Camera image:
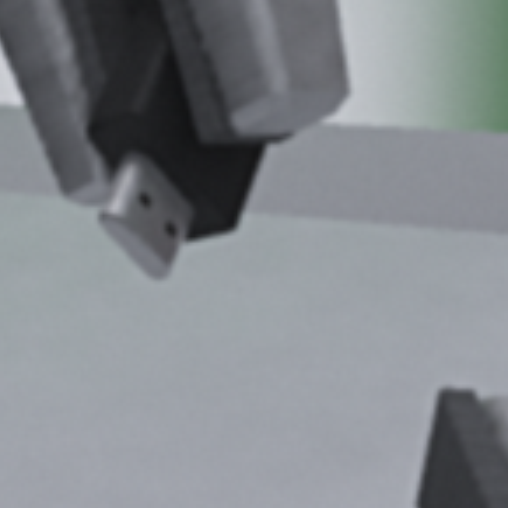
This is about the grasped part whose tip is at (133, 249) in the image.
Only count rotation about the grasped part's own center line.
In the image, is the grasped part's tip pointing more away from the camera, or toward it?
Toward
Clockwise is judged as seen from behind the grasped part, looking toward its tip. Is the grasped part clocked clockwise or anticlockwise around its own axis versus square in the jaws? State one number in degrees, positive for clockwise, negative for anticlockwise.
-8
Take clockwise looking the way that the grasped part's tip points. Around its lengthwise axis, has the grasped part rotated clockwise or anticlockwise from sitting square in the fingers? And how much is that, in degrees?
8° anticlockwise
